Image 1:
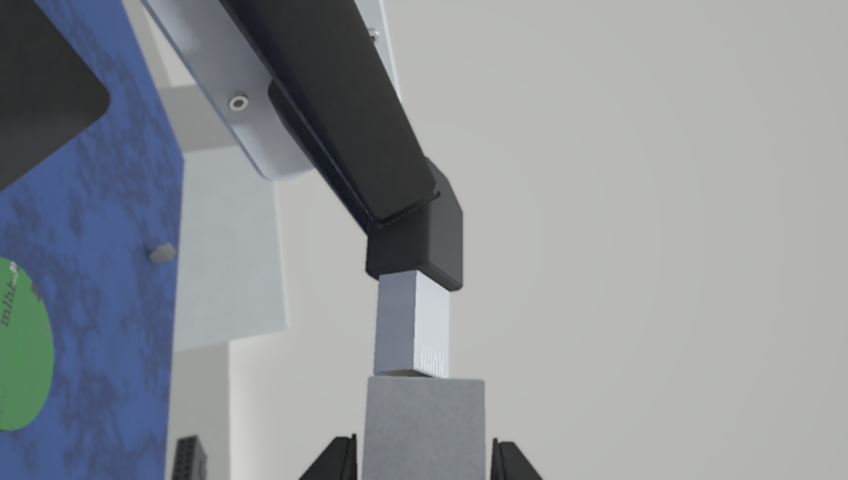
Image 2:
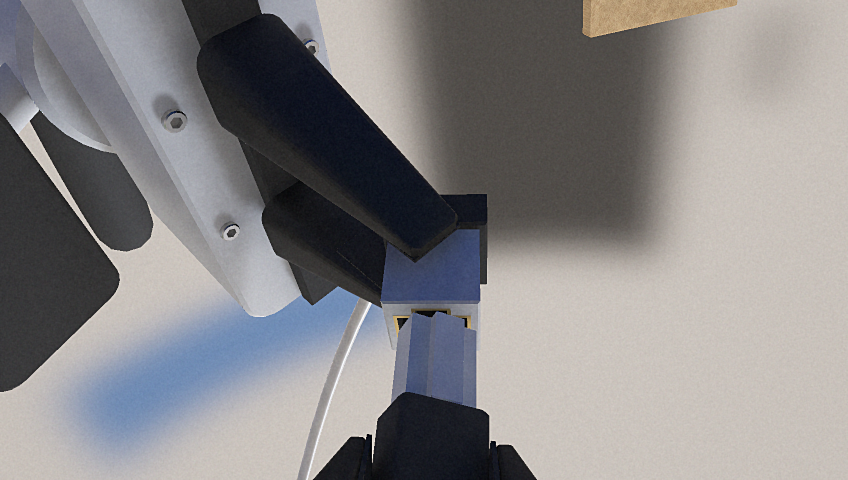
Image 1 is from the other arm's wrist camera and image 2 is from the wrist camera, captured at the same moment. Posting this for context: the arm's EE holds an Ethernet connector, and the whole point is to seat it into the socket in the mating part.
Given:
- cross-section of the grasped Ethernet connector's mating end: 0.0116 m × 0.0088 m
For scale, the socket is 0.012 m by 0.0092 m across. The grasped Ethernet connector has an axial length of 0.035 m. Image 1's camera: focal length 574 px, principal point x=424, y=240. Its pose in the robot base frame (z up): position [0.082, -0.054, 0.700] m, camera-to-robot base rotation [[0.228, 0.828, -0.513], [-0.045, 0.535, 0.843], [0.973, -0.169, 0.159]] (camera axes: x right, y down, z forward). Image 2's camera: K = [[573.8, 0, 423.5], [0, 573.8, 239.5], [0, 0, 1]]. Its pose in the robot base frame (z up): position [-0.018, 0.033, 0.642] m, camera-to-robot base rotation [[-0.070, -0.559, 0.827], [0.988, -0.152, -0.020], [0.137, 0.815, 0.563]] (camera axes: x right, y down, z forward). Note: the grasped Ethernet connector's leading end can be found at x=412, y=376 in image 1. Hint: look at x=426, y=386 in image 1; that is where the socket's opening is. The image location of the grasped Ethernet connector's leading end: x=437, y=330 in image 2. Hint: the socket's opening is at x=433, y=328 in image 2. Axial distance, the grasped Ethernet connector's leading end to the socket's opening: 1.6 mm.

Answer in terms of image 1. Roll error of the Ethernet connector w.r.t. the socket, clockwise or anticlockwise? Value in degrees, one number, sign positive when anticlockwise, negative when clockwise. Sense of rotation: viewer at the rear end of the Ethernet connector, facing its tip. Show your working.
Across its tip, its midline runs from x=387, y=378 to x=438, y=375
Matched to the socket, that would run from x=383, y=375 to x=441, y=377
So it's rolled about 27° clockwise
Answer: -27

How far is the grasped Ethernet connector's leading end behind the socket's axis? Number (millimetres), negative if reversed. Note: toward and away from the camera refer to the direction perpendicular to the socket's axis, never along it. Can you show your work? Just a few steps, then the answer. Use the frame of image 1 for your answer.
Image 1: tip at x=412, y=376, socket at x=426, y=386
Image 2: tip at x=437, y=330, socket at x=433, y=328
Let g be the gap along the axis, d the offset away from image 1's camera, and s the offset to the right in image 1
s ≈ -2.1 mm
In image 1 it looks 1.4 mm out along the axis: 0.99 g - 0.16 d = 1.4
In image 2 it looks 0.7 mm across the axis (right is positive): 0.99 d + 0.1 s = 0.7
Solving: g = 1.6 mm, d = 0.9 mm
Answer: +0.9

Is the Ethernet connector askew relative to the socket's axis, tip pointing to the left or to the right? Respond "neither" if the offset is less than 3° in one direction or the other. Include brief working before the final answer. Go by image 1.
Tip at x=412, y=376
20 mm back along its center line: x=416, y=253
If it were straight, that would be at x=416, y=254
The difference has a component of 0.4 px to the left
At about 6.05 px/mm, that's 0.4 / 6.05 = 0.1 mm
Its rear end leans asin(0.1 / 20) = 0° that way
Answer: neither
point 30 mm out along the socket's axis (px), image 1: x=430, y=207
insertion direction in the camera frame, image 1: [-0.03, 0.92, -0.40]
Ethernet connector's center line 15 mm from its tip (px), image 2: x=432, y=414
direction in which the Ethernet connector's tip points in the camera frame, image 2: [0.06, -0.76, 0.65]
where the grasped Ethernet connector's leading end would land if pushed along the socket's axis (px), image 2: x=437, y=322
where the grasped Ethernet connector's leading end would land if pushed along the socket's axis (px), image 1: x=412, y=387

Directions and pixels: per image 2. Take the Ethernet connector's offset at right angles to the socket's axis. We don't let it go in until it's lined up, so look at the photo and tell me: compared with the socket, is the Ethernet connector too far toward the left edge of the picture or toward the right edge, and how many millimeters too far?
Toward the right edge, 0.7 mm
